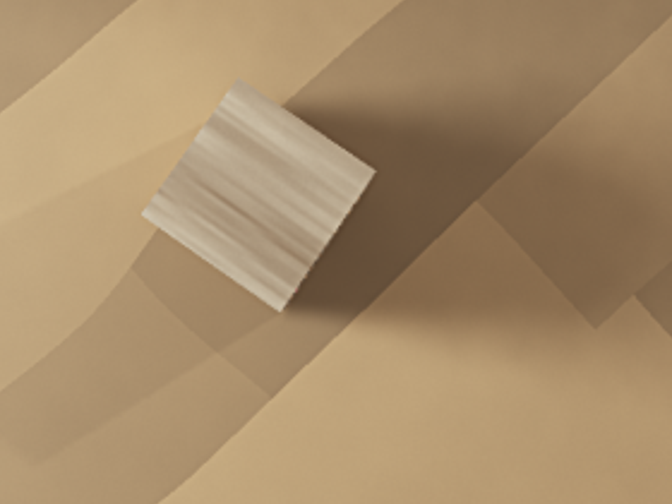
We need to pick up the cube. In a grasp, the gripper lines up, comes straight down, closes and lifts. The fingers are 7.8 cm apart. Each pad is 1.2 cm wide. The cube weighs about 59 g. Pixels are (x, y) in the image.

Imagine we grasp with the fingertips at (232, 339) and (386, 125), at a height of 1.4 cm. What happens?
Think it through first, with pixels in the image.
Way in: clear.
The fingers overlap it by 3.3 cm from their tips.
Width at the pads: 4.6 cm
Once gripped, the pads press on it head-on.
Weight: about 59 g
Center of mass: (261, 199), 1.9 cm horizontally from the middle of where it's gripped
The pads can hold that.
Answer: It's held firmly, and lifts cleanly.
